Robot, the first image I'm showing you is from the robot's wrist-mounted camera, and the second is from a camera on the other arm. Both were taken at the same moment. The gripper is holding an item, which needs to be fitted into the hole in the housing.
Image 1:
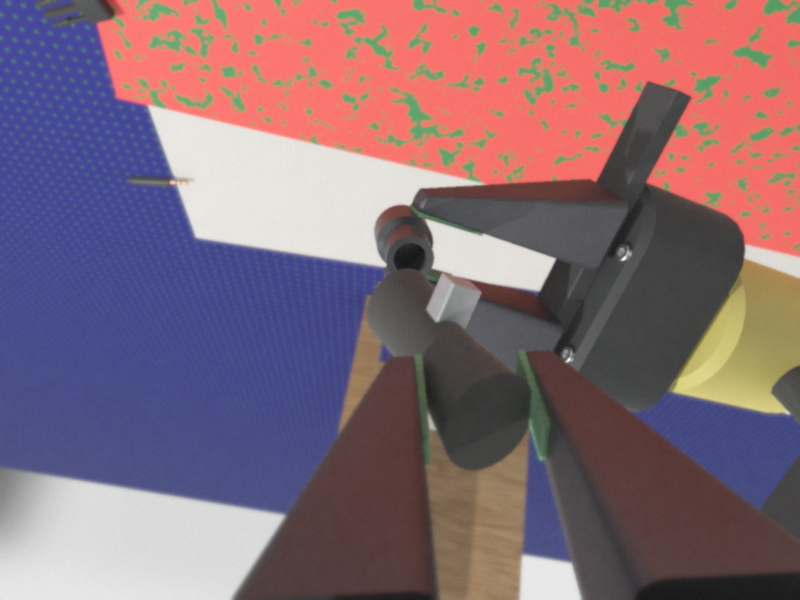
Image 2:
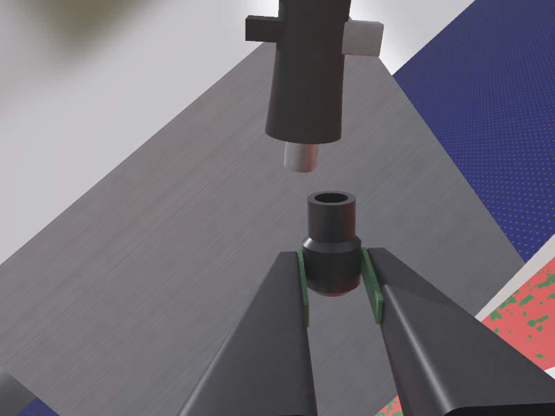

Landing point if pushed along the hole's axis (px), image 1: (387, 280)
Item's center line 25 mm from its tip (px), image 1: (423, 336)
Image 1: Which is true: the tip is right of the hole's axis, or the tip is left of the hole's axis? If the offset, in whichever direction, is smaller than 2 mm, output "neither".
Left
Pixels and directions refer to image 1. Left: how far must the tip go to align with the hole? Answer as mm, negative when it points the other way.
-6.9
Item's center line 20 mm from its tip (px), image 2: (307, 83)
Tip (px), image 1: (389, 292)
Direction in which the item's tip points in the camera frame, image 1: [-0.30, -0.37, 0.88]
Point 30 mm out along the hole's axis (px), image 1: (428, 311)
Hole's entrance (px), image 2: (331, 197)
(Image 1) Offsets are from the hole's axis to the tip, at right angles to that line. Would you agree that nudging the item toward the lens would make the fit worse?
No
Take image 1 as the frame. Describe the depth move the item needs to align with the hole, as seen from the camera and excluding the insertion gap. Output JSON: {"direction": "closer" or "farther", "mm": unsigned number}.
{"direction": "closer", "mm": 3.8}
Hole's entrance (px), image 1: (410, 259)
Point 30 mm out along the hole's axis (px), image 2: (331, 68)
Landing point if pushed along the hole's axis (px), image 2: (300, 195)
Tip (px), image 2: (300, 166)
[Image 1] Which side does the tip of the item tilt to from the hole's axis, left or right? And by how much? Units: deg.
11 degrees left
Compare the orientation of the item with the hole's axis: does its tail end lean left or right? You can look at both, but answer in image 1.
Right
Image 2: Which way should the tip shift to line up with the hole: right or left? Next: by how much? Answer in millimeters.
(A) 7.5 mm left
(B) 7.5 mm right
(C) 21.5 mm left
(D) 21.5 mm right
B
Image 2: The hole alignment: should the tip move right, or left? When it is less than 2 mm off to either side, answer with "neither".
Right
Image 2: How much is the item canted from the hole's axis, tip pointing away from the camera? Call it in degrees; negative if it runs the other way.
9
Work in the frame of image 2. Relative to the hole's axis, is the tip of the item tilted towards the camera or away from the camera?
Away
